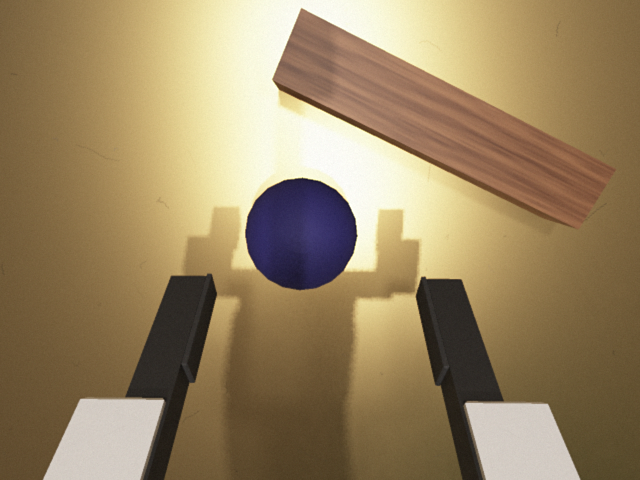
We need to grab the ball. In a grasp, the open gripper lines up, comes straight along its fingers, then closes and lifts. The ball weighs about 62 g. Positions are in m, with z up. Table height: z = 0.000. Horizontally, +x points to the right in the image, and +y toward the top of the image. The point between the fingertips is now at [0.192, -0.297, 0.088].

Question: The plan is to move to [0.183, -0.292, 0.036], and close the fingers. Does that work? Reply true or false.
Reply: true

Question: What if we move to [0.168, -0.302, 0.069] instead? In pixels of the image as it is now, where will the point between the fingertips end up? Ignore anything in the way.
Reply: [259, 279]

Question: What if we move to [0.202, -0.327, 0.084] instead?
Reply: [340, 351]

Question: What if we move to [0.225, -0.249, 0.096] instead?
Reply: [416, 154]

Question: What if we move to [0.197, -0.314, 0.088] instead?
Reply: [328, 325]
